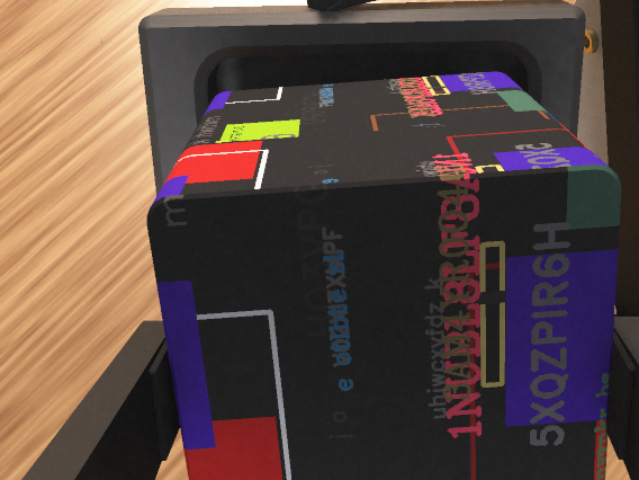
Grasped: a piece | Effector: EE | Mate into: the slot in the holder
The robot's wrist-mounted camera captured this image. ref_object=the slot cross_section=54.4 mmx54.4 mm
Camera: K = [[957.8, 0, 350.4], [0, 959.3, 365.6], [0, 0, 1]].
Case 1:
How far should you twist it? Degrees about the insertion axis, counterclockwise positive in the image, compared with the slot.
-3
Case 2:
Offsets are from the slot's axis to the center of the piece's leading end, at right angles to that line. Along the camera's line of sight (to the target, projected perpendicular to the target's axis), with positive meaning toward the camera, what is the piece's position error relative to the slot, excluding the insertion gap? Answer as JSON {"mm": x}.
{"mm": -1.2}
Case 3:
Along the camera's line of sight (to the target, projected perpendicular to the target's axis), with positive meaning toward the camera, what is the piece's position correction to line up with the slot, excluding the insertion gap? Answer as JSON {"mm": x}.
{"mm": 1.2}
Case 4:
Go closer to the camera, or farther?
Closer.
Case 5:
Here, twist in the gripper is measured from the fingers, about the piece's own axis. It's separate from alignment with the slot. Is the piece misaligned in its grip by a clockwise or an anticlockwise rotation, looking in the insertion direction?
Anticlockwise
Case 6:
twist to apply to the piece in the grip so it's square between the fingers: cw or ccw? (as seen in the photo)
cw
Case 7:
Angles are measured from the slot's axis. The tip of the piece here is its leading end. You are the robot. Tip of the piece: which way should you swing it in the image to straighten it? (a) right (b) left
a
